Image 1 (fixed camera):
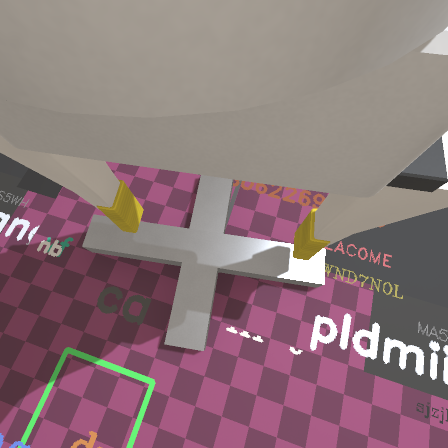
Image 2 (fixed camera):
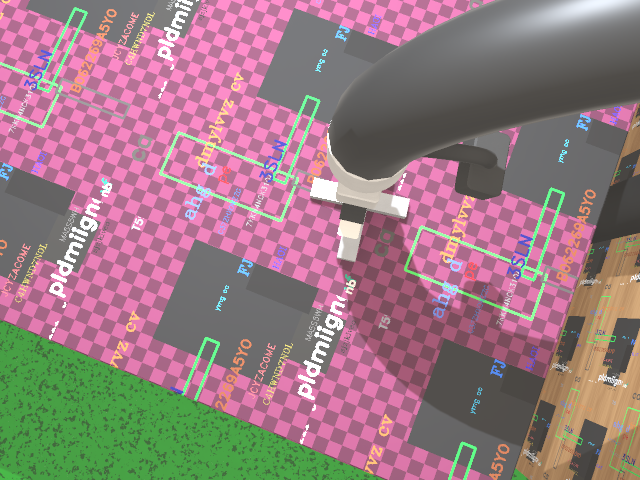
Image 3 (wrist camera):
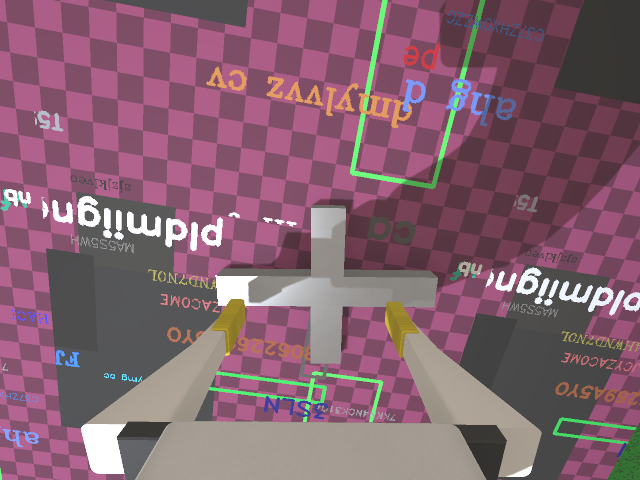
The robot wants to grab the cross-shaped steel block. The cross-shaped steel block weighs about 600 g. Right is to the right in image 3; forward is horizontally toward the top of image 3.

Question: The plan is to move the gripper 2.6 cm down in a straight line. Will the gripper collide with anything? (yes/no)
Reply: yes
